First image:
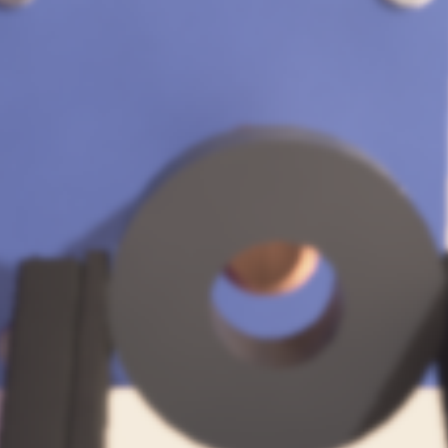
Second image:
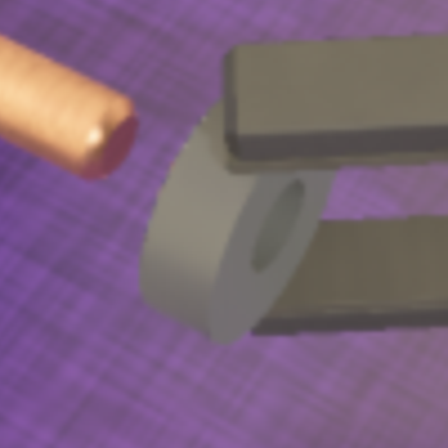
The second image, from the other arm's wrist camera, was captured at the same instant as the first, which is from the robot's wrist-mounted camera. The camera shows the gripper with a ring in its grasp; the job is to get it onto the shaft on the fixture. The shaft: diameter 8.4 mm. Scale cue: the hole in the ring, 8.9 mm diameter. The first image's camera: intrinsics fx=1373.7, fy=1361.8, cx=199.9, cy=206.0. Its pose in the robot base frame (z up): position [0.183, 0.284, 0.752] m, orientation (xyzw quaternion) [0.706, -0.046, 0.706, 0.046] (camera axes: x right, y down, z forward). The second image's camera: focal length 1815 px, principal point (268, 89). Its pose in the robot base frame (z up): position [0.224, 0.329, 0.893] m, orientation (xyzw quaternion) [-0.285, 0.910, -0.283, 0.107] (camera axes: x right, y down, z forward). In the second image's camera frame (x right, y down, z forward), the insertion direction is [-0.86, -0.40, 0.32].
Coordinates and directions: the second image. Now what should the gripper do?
It's lined up and straight, so guide it straight on.
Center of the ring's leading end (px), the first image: (271, 278)
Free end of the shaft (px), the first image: (266, 249)
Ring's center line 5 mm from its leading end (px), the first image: (275, 297)
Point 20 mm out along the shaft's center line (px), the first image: (280, 322)
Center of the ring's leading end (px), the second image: (208, 191)
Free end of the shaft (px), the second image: (119, 145)
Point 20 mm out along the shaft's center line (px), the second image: (312, 240)
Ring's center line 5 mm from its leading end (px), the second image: (256, 215)
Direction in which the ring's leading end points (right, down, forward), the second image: [-0.86, -0.40, 0.32]
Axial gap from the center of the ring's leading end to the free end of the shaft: 10 mm
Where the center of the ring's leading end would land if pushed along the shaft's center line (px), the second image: (118, 146)
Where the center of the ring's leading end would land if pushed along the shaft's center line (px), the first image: (265, 247)
